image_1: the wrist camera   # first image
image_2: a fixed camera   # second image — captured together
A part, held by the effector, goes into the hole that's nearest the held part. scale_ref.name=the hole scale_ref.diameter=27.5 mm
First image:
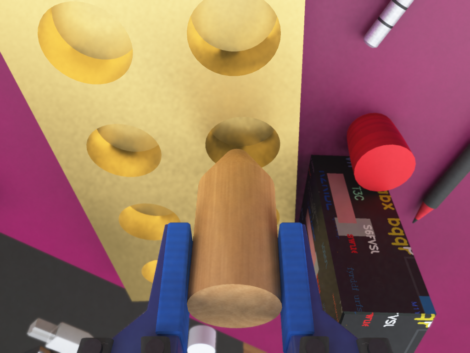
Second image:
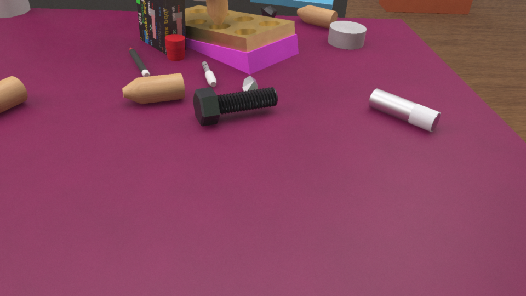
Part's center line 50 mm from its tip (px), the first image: [234, 277]
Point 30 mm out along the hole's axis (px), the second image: [217, 1]
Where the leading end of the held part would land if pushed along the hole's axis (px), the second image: [218, 25]
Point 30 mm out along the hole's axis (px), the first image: [243, 210]
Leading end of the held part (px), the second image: [218, 24]
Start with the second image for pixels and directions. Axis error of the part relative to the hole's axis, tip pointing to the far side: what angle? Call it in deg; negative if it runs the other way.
0
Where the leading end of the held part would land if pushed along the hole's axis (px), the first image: [237, 154]
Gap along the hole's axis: 1.6 mm
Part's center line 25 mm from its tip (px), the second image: [217, 3]
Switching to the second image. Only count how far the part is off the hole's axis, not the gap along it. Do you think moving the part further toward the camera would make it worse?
No
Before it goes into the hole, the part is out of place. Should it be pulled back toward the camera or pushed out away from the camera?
Pulled back
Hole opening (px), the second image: [219, 26]
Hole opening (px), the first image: [242, 146]
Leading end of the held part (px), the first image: [237, 157]
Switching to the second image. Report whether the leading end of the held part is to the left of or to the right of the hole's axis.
Left
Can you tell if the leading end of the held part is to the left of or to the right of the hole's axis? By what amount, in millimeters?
Left, 1.1 mm
